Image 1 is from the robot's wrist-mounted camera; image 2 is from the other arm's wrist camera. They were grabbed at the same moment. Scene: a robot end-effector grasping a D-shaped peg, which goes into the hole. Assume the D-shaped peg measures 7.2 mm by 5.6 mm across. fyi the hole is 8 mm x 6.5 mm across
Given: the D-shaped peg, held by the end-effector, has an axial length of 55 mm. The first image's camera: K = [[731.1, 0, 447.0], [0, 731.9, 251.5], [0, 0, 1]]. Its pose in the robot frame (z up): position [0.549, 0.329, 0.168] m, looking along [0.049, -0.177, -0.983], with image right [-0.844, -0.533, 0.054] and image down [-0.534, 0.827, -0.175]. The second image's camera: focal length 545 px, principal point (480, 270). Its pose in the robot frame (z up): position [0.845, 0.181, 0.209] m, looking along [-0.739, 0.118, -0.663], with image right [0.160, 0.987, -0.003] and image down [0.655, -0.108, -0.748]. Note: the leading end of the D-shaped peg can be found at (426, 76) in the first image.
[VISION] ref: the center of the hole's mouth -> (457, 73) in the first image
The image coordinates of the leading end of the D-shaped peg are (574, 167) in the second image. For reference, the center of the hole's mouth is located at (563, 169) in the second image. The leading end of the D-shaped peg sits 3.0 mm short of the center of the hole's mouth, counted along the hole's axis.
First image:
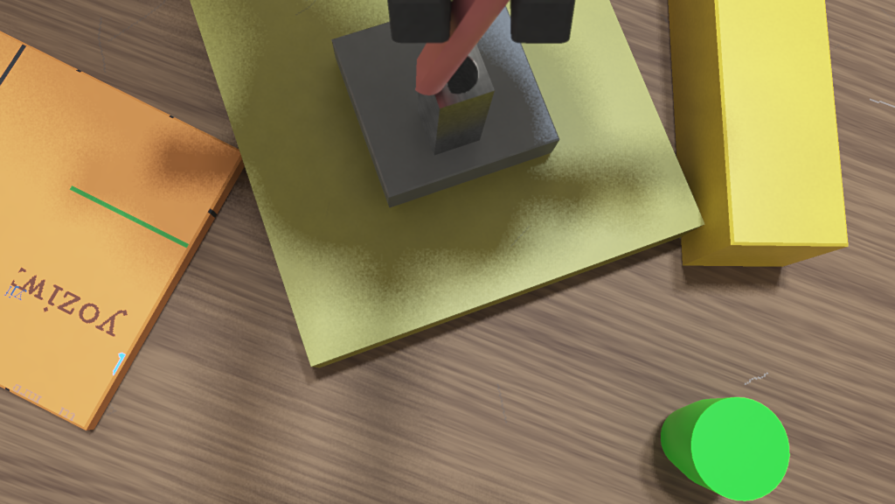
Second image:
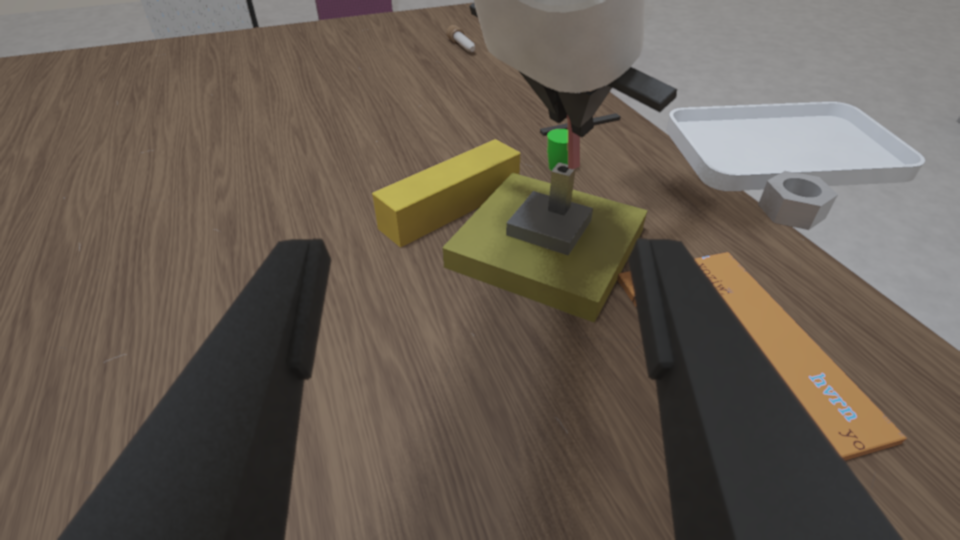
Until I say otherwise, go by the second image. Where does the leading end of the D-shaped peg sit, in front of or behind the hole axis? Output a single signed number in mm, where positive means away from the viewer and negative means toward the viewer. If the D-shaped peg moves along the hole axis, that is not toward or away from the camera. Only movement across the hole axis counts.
-1.9
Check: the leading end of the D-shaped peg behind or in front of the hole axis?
in front
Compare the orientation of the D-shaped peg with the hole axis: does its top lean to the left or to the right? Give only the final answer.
left
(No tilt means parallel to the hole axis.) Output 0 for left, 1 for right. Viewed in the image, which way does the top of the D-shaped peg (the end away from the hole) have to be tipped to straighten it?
1
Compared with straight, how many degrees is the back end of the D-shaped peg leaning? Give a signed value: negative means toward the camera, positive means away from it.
+10°
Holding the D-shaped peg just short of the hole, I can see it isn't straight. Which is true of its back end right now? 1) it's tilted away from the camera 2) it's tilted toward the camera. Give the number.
1
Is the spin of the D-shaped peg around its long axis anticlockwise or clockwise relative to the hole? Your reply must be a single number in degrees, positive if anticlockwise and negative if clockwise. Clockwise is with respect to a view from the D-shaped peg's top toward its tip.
-21
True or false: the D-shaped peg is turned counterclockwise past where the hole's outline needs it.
False
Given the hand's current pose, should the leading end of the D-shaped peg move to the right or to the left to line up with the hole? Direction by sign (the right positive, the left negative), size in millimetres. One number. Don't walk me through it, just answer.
-5.9
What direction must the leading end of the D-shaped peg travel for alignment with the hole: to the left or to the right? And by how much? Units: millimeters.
5.9 mm left
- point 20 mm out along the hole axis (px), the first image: (465, 22)
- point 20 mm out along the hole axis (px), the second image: (567, 138)
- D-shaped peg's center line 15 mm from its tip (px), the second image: (573, 142)
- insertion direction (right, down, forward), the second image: [0.00, 0.75, 0.66]
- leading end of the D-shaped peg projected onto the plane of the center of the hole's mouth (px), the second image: (573, 171)
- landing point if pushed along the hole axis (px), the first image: (426, 83)
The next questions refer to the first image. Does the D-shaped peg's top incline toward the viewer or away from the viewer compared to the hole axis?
toward
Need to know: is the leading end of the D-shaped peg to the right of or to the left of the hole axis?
left
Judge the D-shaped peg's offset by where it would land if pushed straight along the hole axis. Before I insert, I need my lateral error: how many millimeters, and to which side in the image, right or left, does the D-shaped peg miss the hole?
5.6 mm, left
